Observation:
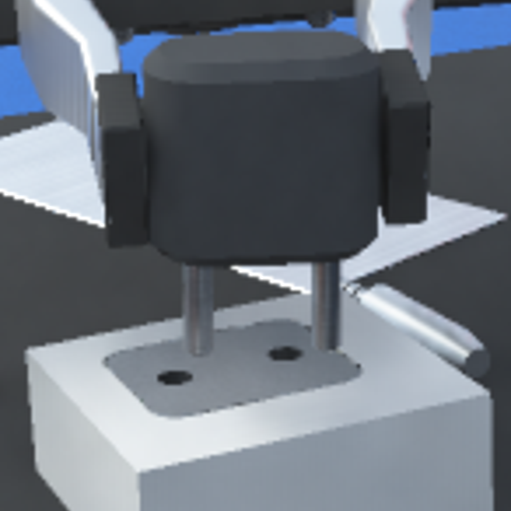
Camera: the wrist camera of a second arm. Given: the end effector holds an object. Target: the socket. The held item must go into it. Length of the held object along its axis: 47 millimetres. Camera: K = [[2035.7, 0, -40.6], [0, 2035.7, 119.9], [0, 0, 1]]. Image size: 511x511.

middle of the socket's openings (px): [230, 365]
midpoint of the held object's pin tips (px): [262, 349]
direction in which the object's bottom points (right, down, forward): [0.05, 0.96, 0.28]
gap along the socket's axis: 8.5 mm
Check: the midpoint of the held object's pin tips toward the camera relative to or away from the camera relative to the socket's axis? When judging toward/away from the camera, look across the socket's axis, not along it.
toward
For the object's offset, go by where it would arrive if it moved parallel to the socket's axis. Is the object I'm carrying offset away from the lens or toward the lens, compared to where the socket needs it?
It's offset toward the lens.
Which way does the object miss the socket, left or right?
right
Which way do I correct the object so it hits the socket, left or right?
left
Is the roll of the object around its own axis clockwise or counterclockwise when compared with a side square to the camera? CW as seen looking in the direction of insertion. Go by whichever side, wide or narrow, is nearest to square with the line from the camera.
counterclockwise
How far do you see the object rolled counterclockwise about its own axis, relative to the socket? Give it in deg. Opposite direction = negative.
-18
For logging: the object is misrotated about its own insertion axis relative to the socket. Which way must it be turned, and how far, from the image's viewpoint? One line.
counterclockwise 18 degrees
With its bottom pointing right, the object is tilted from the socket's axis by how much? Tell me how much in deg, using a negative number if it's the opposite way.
-2
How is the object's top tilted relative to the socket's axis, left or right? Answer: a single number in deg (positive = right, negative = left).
2
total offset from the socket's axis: 14.8 mm
